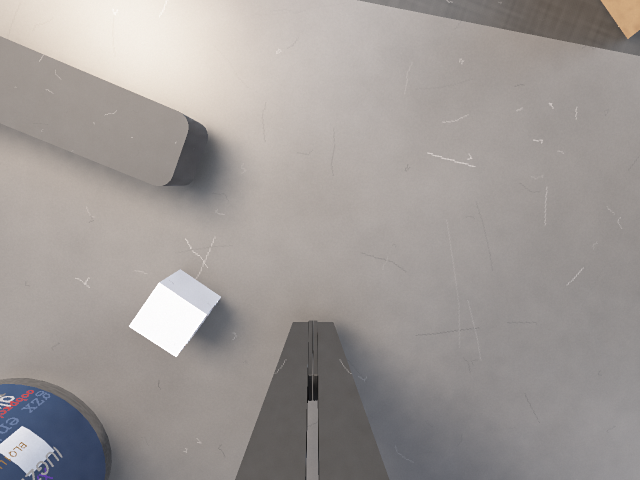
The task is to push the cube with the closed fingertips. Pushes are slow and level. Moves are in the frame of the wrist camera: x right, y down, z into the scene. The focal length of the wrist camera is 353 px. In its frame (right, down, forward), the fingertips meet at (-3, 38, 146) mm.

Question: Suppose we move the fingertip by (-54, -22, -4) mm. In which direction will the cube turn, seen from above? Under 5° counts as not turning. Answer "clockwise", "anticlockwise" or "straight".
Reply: anticlockwise

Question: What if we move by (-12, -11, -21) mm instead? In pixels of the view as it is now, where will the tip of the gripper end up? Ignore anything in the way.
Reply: (278, 318)

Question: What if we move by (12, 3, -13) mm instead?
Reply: (345, 349)
